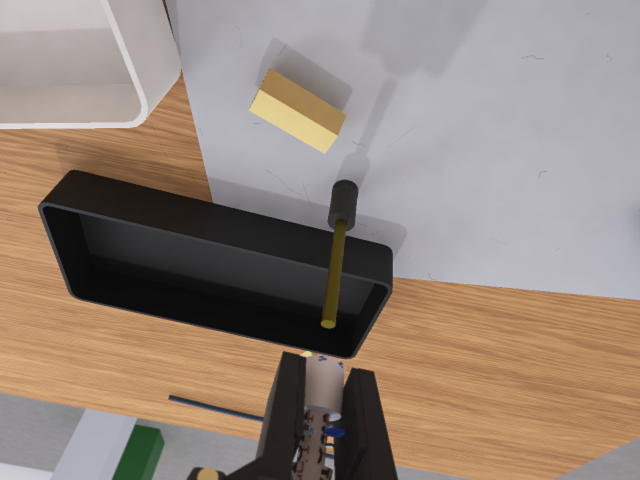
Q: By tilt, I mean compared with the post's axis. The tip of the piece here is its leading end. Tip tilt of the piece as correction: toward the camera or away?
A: As correction, the tip should be tilted 6° away from the camera.
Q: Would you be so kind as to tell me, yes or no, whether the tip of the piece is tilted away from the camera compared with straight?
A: No
